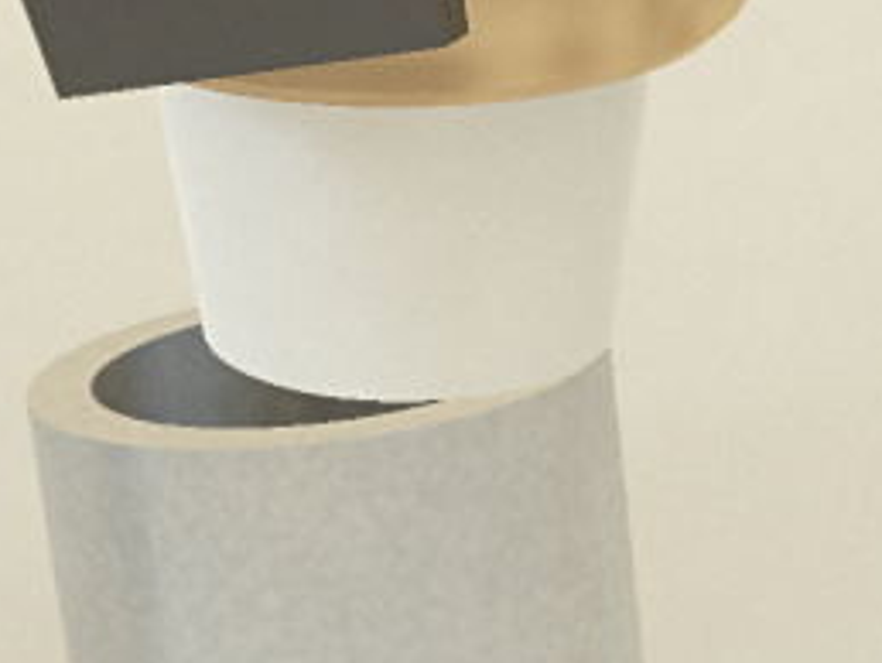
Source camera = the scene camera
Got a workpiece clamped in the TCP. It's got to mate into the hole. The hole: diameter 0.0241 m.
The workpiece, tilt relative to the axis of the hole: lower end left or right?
left
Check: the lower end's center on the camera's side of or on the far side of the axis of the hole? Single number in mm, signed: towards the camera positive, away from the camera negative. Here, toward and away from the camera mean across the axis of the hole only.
14
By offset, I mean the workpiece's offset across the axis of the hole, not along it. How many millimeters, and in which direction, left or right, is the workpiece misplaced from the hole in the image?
5 mm, right
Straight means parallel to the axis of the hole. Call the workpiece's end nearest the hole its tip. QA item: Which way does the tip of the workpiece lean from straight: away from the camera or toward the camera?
The tip leans 7° away from the camera.
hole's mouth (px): [319, 360]
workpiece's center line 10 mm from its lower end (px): [406, 129]
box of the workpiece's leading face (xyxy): [203, 250, 617, 400]
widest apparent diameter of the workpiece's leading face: 413 px
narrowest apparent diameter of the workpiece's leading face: 150 px
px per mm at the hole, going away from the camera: 5.0
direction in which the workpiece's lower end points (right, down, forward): [-0.03, 0.88, 0.47]
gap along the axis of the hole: 5 mm
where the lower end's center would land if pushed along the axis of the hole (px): [424, 420]
